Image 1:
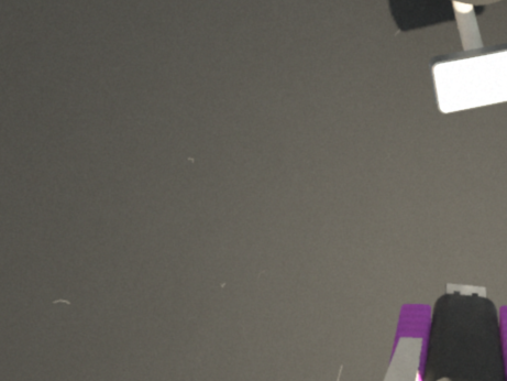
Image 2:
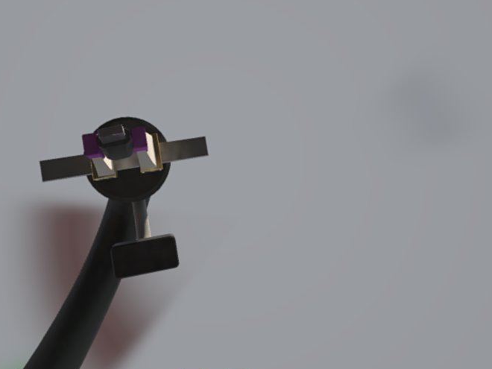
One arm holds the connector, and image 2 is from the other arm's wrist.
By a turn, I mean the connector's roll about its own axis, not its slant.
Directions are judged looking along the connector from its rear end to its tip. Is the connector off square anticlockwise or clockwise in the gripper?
Clockwise
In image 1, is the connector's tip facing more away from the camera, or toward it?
Away
